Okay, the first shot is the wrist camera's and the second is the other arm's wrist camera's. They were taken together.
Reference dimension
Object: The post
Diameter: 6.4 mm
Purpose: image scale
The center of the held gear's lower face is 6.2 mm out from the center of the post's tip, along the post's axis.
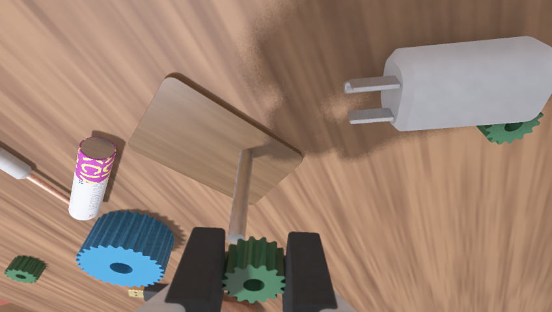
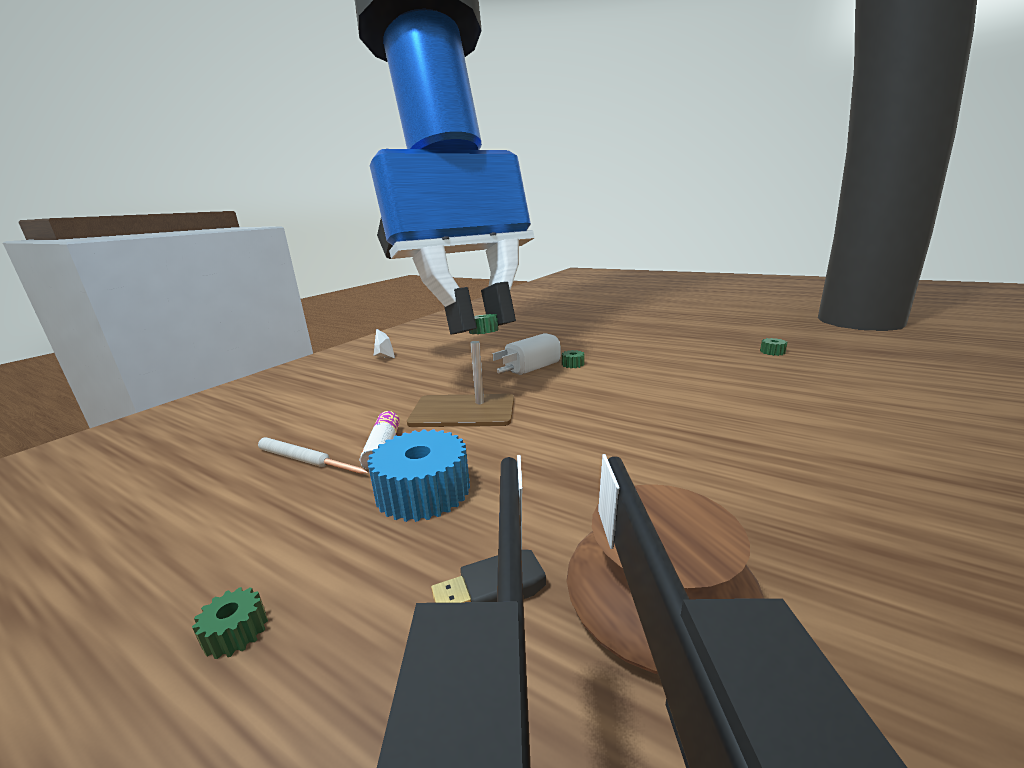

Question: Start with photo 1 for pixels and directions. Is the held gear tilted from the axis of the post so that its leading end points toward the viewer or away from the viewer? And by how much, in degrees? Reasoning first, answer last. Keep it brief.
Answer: If it were straight, the held gear would be seen about 60° from end-on
It's seen about 53° from end-on
Its back end leans 60 - 53 = 7° toward the viewer, so its leading end points away from the viewer
Answer: 7 deg away
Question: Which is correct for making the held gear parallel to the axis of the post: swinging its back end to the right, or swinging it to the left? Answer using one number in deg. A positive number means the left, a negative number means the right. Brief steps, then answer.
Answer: Leading end at [255, 256]
10 mm back along its center line: [253, 283]
If it were straight, that would be at [253, 285]
The difference has a component of 0.1 px to the right
At about 3.23 px/mm, that's 0.1 / 3.23 = 0.0 mm
Its back end leans asin(0.0 / 10) = 0° that way
Answer: 0
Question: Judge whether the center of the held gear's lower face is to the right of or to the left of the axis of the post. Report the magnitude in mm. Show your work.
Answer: Leading end at [255, 256], post at [236, 238]
Gap along the axis ≈ 6.2 mm
Pushed straight on, it lands at [256, 240]
Its miss has a component of 20.3 px to the right
Scale that way ≈ 2.84 px/mm
Offset = 20.3 / 2.84 = 7.1 mm
Answer: 7.1 mm right
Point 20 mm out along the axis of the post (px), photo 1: [228, 297]
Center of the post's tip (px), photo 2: [475, 342]
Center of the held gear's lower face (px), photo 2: [483, 331]
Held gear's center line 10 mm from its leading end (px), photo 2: [482, 317]
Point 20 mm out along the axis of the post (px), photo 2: [472, 313]
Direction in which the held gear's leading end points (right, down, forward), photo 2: [0.10, 0.95, 0.28]
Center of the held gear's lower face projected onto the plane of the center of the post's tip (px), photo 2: [484, 340]
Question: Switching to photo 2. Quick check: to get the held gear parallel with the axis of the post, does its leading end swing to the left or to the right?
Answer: Left
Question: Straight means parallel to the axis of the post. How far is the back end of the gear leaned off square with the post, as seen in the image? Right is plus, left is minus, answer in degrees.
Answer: -3°
